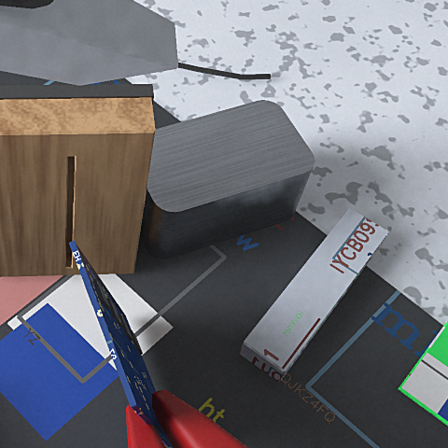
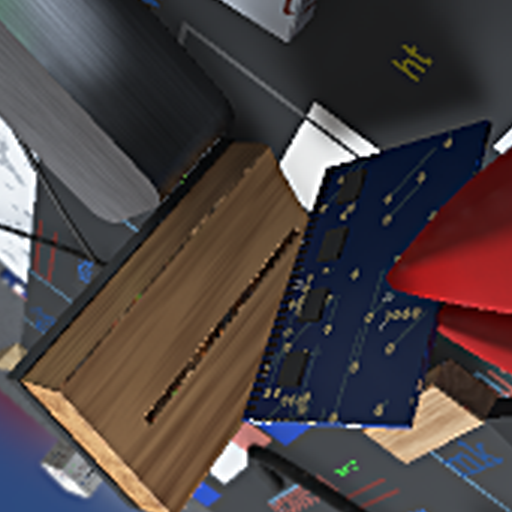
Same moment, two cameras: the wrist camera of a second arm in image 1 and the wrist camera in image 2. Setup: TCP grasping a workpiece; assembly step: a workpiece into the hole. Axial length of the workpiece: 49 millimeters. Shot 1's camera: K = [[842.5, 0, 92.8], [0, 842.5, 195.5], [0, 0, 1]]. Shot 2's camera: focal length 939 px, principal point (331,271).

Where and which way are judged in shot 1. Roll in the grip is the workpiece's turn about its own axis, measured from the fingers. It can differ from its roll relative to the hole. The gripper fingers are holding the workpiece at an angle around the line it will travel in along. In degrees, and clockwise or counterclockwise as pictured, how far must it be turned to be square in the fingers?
19 degrees, clockwise
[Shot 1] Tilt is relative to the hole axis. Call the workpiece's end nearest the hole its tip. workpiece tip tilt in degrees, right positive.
-16
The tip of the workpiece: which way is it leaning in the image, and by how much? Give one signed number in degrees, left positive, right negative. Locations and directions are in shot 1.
16°
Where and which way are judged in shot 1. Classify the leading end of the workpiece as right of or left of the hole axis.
Right
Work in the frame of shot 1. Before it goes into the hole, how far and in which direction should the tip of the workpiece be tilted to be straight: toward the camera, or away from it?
2° away from the camera
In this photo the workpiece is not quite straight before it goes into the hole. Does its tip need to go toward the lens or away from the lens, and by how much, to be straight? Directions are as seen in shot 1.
Away from the lens, 2°
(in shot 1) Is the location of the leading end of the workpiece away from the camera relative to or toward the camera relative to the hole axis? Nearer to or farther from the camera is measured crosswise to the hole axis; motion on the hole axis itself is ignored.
Away
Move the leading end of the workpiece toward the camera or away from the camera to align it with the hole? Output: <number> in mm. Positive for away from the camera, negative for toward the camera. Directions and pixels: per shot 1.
-6
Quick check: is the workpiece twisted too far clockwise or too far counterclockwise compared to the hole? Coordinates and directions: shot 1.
counterclockwise
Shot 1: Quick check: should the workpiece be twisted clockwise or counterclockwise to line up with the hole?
clockwise
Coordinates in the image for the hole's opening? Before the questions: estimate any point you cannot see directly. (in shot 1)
(70,217)
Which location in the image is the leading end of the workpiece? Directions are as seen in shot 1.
(99,282)
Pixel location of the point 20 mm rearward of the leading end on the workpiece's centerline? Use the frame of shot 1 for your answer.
(122,339)
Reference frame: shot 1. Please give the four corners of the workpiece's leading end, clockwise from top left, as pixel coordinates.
(69,243), (74,241), (124,313), (120,315)
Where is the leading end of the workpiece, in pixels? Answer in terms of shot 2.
(287,289)
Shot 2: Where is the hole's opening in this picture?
(227,318)
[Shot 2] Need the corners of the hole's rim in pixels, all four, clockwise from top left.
(294,228), (297,234), (152,421), (147,415)
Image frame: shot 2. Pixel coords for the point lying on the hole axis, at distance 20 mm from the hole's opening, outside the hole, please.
(290,331)
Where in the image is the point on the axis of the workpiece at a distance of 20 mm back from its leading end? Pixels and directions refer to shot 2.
(347,280)
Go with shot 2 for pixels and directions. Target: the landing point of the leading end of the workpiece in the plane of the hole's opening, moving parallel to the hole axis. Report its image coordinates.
(223,278)
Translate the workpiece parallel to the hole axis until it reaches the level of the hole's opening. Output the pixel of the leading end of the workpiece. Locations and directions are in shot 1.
(96,226)
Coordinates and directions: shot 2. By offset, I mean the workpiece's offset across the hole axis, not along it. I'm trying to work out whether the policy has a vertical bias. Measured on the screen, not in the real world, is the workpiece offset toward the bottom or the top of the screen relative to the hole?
Top
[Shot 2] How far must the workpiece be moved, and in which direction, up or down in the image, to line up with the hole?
9 mm down
